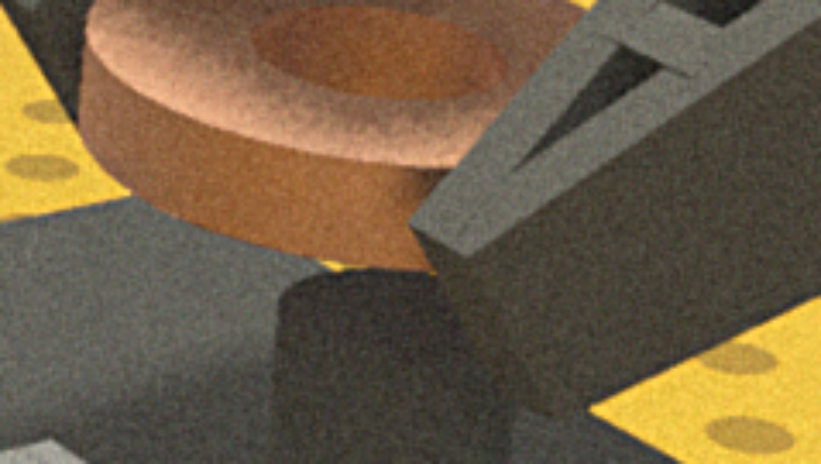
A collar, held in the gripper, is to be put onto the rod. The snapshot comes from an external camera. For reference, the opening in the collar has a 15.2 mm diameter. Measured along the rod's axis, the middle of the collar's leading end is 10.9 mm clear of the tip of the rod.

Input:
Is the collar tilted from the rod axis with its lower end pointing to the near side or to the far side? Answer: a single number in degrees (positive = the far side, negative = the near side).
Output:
1
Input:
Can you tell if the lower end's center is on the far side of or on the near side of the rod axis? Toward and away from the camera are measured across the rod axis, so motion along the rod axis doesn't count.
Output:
Near side
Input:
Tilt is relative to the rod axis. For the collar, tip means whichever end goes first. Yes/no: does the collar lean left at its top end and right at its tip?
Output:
no
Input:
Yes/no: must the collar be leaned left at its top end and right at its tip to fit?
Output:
yes
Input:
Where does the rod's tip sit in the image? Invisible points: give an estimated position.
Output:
[399, 314]
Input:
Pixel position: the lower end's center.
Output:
[368, 151]
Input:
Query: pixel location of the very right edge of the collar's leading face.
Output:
[662, 188]
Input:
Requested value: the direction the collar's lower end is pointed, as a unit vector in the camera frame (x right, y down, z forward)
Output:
[-0.07, 0.95, 0.29]
